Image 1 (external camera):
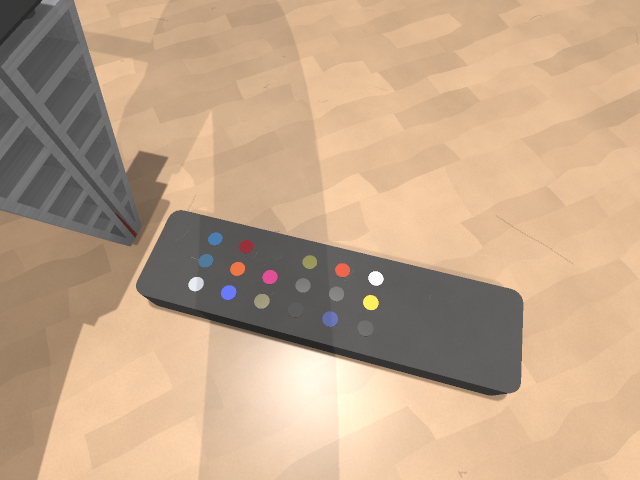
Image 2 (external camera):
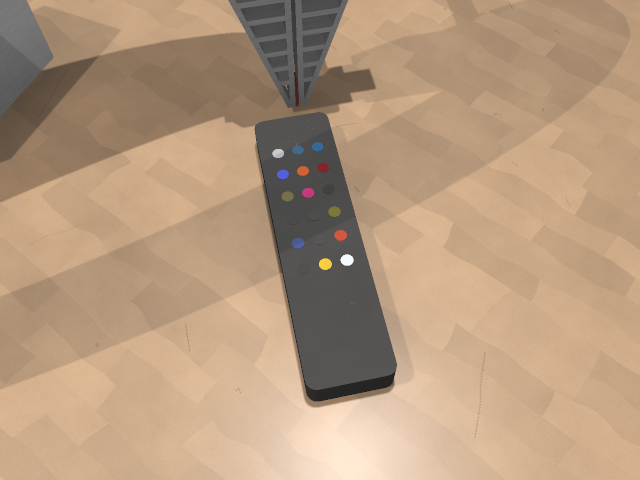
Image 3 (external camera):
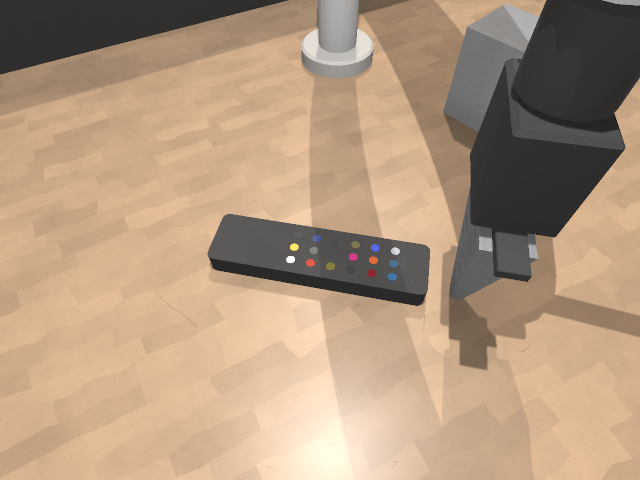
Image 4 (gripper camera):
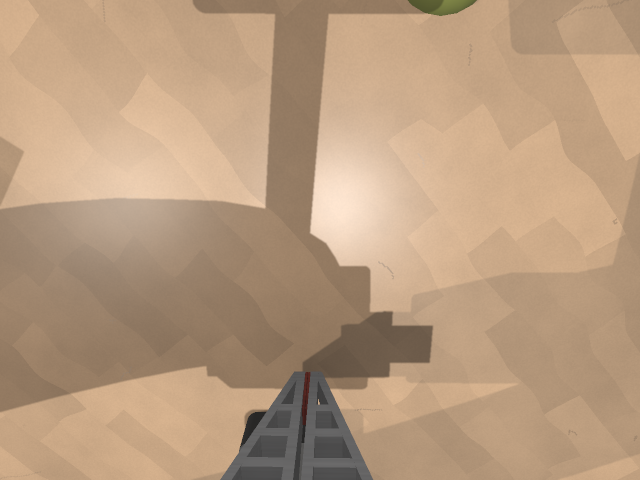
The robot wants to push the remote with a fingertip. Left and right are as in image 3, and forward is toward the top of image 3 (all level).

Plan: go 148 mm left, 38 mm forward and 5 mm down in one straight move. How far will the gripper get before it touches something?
About 18 mm
